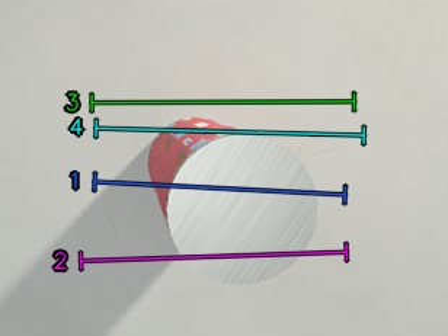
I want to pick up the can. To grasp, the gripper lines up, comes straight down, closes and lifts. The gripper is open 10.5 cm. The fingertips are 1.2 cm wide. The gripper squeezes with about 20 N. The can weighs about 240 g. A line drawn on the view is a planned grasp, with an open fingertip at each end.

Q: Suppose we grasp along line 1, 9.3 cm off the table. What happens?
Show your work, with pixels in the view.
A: Open fingertips: (94, 181) and (344, 194)
Way in: clear.
The fingers overlap it by 4.1 cm from their tips.
Width at the pads: 5.2 cm
Once gripped, the pads press on it head-on.
Weight: about 240 g
Center of mass: (214, 182), 0.2 cm horizontally from the middle of where it's gripped
The pads can hold that.
Answer: It's held firmly, and lifts cleanly.
